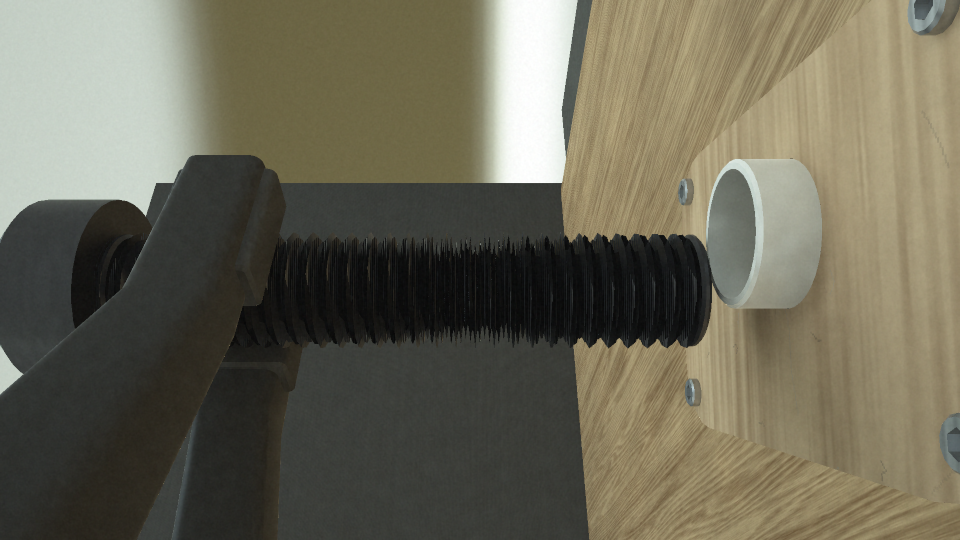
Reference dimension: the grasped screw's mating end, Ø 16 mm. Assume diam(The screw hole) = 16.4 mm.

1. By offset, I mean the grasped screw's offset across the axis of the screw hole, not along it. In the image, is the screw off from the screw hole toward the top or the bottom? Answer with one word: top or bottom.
bottom

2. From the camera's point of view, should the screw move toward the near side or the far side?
Toward the near side.

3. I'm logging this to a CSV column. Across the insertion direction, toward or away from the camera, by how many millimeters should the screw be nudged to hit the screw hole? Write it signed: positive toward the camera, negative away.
7.6

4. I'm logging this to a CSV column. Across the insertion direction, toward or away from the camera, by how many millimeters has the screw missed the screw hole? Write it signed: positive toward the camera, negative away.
-7.6
